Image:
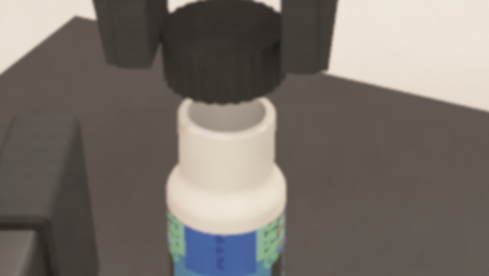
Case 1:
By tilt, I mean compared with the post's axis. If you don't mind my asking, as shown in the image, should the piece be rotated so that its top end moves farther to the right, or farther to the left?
Its top end should move 2° farther to the right.
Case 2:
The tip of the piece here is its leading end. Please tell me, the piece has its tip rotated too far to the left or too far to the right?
Too far to the right.
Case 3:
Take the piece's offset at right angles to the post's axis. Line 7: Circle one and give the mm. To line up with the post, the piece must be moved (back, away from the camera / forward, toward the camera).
Back, away from the camera, 1.9 mm
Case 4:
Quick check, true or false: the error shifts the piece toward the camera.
True
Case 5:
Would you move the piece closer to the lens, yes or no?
No
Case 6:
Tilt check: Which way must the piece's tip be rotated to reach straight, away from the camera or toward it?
The tip must be rotated 2° toward the camera.
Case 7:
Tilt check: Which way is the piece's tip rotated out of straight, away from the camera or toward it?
The tip is rotated 2° away from the camera.
